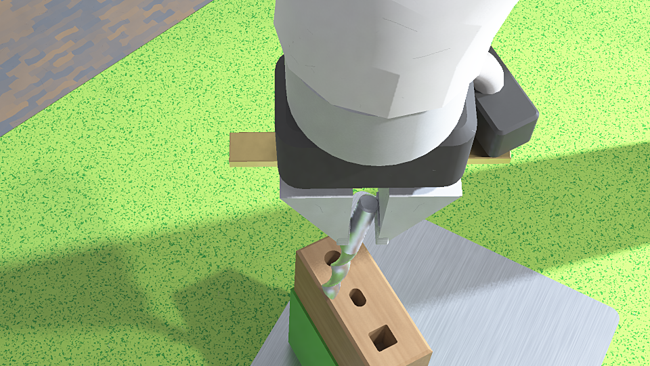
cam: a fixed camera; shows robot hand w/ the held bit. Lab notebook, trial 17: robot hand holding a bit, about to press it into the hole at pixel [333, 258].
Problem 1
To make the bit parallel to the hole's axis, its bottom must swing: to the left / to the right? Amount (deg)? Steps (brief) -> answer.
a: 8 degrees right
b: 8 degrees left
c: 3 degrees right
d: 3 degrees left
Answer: Bottom at (328, 292)
50 mm back along its center line: (346, 253)
If it were straight, that would be at (333, 252)
The difference has a component of 13.1 px to the right
At about 1.84 px/mm, that's 13.1 / 1.84 = 7.1 mm
Its top leans asin(7.1 / 50) = 8° that way, so its bottom points to the left
=> a
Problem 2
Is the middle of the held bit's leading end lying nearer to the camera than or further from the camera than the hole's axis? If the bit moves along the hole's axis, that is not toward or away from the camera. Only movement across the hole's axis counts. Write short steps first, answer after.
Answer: Bottom at (328, 292), hole at (333, 258)
Gap along the axis ≈ 5.9 mm
Pushed straight in, it lands at (328, 296)
Its miss has a component of 38.3 px nearer to the camera
Scale that way ≈ 1.51 px/mm
Offset = 38.3 / 1.51 = 25.4 mm
=> nearer
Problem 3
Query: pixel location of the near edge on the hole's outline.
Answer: (332, 266)
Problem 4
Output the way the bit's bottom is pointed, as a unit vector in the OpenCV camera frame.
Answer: [-0.19, 0.51, 0.84]
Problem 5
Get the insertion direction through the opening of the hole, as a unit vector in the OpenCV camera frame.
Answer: [-0.05, 0.52, 0.85]
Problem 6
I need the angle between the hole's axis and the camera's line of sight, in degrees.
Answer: 28 degrees
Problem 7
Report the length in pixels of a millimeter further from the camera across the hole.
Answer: 1.5
